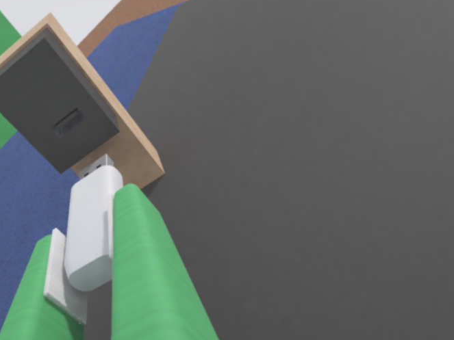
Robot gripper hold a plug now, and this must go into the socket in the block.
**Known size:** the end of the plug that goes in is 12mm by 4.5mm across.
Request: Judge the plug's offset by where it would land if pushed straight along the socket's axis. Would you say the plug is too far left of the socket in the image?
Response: No

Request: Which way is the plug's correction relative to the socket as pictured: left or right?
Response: Left

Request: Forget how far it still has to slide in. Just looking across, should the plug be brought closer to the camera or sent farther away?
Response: closer

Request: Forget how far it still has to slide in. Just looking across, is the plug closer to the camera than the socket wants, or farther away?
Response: farther away

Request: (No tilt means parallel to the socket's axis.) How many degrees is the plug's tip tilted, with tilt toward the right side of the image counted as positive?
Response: 3°

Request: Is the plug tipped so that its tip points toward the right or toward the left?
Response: Its tip points toward the right.

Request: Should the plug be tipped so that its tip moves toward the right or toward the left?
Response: Its tip should move toward the left.
